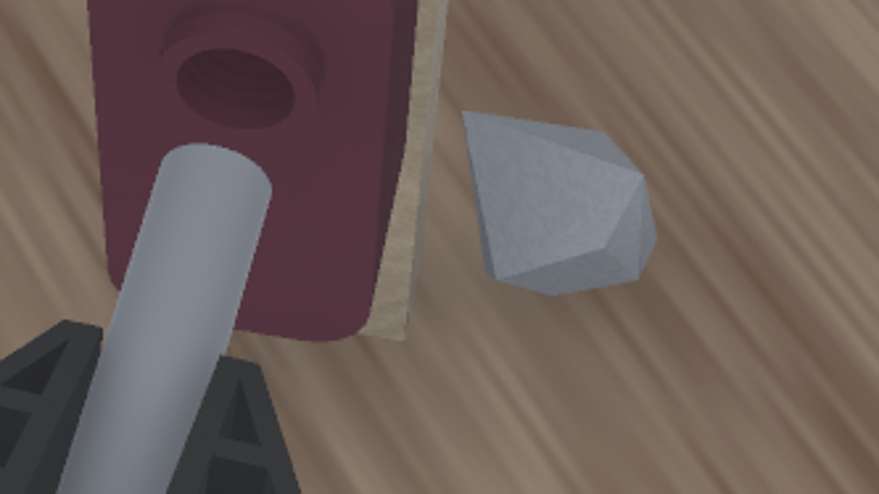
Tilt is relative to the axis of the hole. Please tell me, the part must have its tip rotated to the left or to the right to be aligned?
To the left.

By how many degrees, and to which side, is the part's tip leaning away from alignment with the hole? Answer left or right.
2 degrees, right

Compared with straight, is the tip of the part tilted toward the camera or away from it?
The tip is tilted 3° toward the camera.

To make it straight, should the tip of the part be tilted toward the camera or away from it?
The tip should be tilted 3° away from the camera.

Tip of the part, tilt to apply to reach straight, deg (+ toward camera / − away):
-3°
